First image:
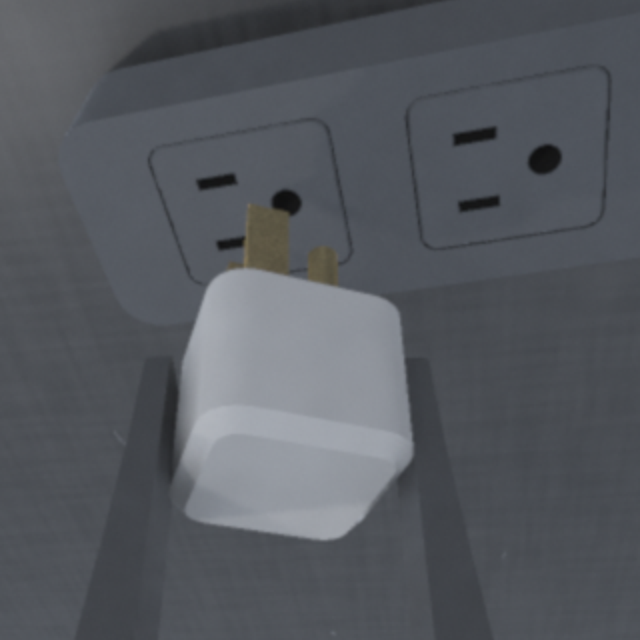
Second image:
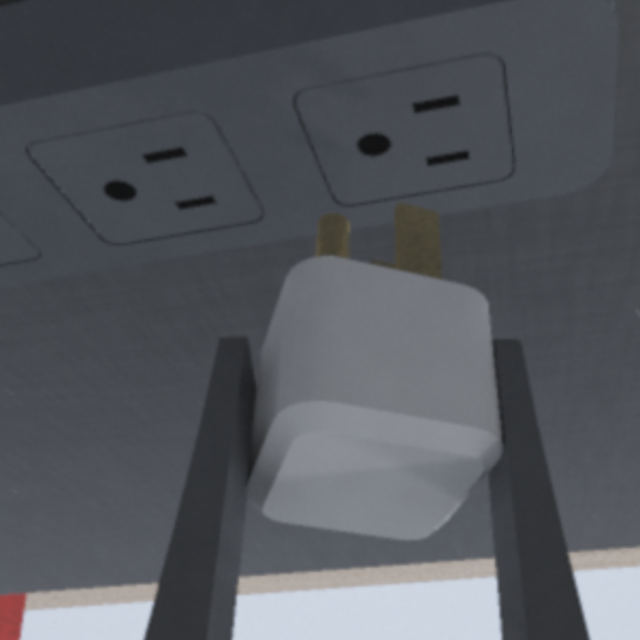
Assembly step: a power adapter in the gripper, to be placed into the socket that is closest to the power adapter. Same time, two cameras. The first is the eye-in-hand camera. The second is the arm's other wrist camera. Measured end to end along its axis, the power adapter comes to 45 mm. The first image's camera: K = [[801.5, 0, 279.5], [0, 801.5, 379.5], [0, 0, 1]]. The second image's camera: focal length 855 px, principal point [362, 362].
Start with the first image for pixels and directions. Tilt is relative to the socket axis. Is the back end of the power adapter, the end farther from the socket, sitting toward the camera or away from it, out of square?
Away from it
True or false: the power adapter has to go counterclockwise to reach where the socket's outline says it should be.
True.
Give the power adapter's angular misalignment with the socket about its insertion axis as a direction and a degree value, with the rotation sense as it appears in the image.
clockwise 30 deg
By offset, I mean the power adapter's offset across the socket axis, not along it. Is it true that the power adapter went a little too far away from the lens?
No
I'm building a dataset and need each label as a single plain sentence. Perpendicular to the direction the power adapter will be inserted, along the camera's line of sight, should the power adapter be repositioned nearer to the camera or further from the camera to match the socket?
It should be repositioned further from the camera.
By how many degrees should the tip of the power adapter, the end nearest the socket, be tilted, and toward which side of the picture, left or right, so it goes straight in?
4° to the right
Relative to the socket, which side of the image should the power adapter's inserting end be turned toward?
Right
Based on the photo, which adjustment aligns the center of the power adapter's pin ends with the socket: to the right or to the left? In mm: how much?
left, 6.5 mm
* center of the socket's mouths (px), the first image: [254, 208]
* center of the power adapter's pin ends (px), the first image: [287, 246]
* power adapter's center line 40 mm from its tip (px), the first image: [285, 459]
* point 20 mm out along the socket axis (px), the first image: [243, 273]
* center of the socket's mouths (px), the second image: [410, 138]
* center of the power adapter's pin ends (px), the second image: [370, 230]
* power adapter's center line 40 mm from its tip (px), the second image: [368, 456]
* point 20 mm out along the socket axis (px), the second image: [418, 242]
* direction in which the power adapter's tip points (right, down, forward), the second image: [0.01, -0.80, 0.60]
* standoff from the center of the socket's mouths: 15.8 mm
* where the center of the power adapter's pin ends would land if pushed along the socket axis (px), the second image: [367, 150]
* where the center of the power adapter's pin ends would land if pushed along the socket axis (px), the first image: [292, 196]
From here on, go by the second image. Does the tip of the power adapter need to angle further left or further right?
Further left
